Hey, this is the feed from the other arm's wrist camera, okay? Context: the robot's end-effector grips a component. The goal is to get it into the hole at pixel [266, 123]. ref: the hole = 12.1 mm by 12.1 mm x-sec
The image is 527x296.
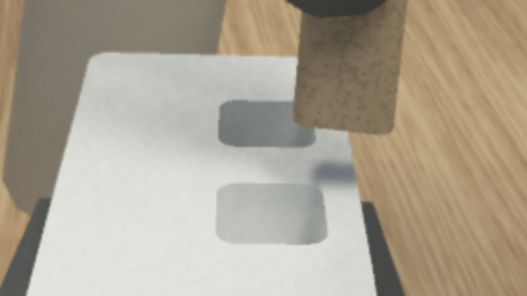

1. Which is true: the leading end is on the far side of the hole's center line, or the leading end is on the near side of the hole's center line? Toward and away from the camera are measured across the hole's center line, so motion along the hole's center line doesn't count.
Near side
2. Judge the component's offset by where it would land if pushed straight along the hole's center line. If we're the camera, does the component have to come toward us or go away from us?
away from us
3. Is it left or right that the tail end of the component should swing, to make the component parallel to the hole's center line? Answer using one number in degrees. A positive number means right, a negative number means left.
-1
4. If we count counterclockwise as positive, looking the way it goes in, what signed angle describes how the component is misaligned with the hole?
-9°
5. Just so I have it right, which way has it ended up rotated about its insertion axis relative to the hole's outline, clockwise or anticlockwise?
Clockwise
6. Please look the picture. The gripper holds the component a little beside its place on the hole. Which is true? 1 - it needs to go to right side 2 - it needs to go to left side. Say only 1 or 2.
2
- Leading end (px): [345, 109]
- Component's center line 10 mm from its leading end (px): [352, 28]
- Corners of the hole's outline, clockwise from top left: [219, 99], [311, 101], [317, 148], [217, 146]
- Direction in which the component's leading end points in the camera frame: [-0.09, 0.97, 0.22]
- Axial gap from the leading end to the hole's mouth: 8.4 mm
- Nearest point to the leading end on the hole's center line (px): [269, 62]
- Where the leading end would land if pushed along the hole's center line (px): [340, 174]
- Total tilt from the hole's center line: 3°
